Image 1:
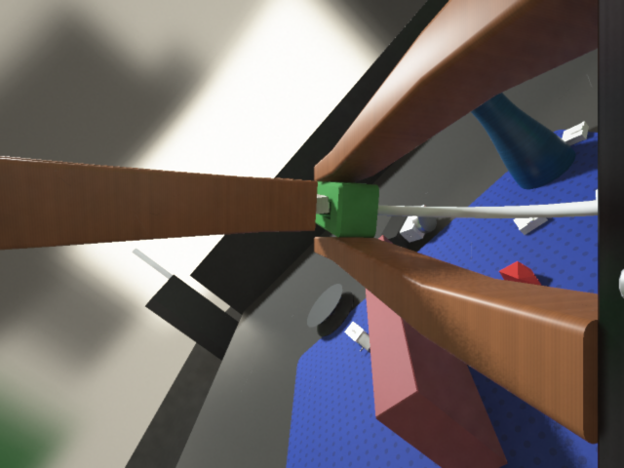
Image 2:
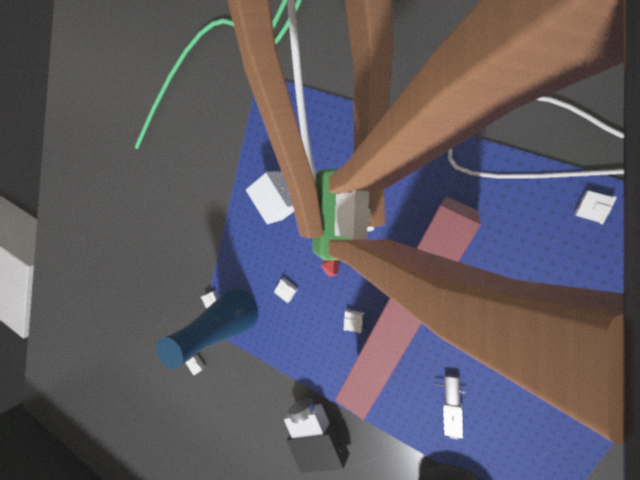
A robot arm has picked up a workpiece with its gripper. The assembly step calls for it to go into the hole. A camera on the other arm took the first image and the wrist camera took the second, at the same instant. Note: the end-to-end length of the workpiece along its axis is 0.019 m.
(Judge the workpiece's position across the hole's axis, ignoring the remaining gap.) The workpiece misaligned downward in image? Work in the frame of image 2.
Yes

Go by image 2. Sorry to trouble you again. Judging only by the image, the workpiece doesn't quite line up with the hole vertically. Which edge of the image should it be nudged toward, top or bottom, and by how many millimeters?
Top, 1.4 mm

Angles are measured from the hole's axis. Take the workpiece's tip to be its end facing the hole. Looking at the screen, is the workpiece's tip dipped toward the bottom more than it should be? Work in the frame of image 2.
Yes

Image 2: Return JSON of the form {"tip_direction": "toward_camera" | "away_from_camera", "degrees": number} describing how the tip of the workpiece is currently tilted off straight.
{"tip_direction": "toward_camera", "degrees": 7.0}

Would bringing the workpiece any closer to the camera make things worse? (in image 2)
Yes

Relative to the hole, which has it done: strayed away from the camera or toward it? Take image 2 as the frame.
toward

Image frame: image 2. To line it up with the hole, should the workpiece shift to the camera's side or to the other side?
the other side
